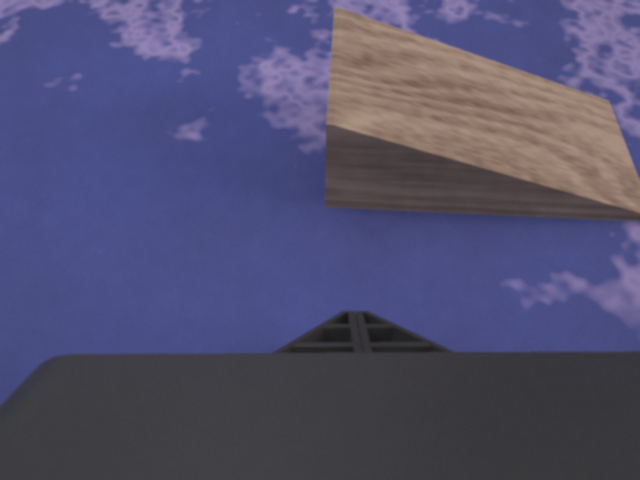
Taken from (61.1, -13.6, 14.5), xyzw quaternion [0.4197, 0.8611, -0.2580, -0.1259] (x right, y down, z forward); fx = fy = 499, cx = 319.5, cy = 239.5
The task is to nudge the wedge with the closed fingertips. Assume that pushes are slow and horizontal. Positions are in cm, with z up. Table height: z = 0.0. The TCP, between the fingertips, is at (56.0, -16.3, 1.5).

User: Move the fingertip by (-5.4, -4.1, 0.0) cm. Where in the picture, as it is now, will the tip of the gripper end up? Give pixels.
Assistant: (349, 148)

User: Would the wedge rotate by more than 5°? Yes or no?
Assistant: Yes

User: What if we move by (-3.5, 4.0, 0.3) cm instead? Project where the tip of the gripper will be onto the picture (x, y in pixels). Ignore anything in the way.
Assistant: (548, 313)
